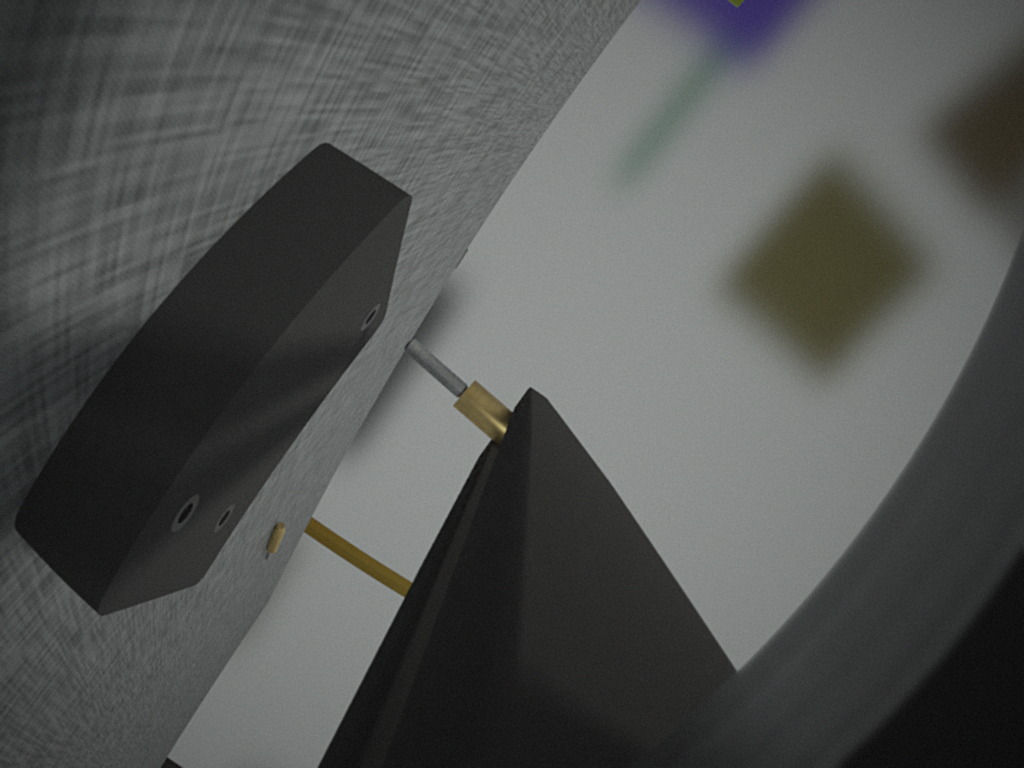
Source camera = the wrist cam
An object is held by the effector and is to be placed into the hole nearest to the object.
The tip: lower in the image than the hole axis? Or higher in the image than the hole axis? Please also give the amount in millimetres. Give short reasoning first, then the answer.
Tip at (408, 343), hole at (370, 317)
Gap along the axis ≈ 11.4 mm
Pushed straight in, it lands at (370, 317)
Its miss has a component of 0.4 px down in the image
Scale that way ≈ 4.12 px/mm
Offset = 0.4 / 4.12 = 0.1 mm
Answer: lower, 0.1 mm
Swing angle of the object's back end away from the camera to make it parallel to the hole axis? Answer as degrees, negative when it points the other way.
3
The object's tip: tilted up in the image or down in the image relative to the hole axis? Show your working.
Tip at (408, 343)
20 mm back along its center line: (470, 398)
If it were straight, that would be at (476, 390)
The difference has a component of 9.4 px down in the image
At about 4.15 px/mm, that's 9.4 / 4.15 = 2.3 mm
Its back end leans asin(2.3 / 20) = 7° that way, so its tip points up in the image
Answer: up
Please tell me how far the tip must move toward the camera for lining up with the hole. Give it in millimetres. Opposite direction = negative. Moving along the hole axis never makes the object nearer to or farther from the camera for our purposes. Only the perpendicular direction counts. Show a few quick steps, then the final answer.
Tip at (408, 343), hole at (370, 317)
Gap along the axis ≈ 11.4 mm
Pushed straight in, it lands at (370, 317)
Its miss has a component of 0.0 px toward the camera
Scale that way ≈ 0.78 px/mm
Offset = 0.0 / 0.78 = 0.0 mm
Answer: 0.0
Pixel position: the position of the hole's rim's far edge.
(371, 318)
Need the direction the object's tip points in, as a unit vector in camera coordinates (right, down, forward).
[-0.75, -0.66, -0.04]
